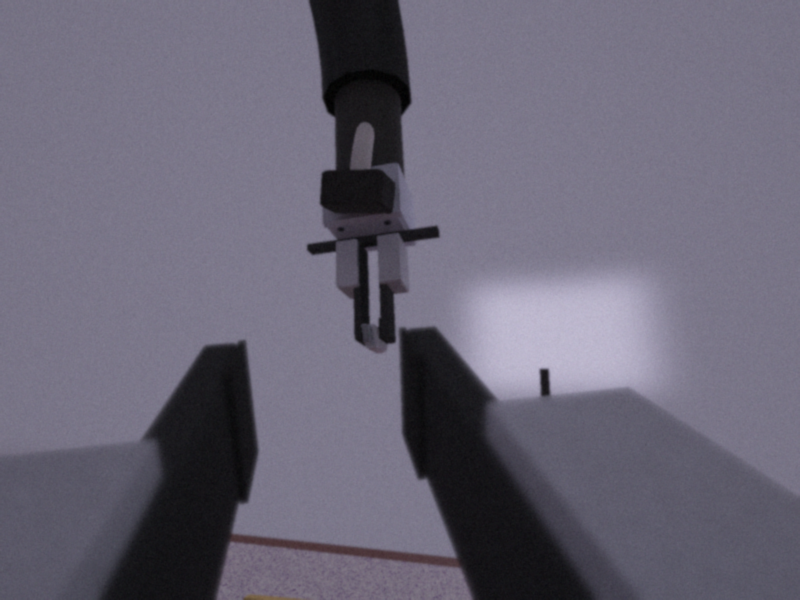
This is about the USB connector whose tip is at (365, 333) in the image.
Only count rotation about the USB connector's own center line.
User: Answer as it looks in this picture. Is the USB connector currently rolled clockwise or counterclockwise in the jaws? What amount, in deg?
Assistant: 5 deg counterclockwise
